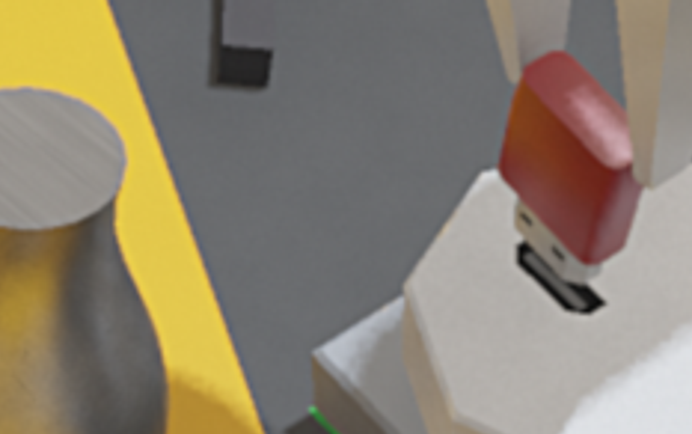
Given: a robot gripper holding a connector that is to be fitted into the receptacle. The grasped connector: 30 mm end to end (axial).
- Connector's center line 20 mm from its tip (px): (573, 157)
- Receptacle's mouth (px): (555, 277)
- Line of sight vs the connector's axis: 33.3 degrees
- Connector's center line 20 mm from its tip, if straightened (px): (561, 143)
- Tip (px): (551, 245)
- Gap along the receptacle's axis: 6.8 mm
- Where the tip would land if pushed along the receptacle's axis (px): (547, 277)

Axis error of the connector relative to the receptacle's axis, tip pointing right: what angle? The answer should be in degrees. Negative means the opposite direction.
-4.6

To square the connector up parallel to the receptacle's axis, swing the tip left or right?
Right
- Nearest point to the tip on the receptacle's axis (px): (559, 245)

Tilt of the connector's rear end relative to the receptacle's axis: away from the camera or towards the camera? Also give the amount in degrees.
5.1 degrees towards

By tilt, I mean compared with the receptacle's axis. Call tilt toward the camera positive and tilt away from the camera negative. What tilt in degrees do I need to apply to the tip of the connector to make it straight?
+5.1°
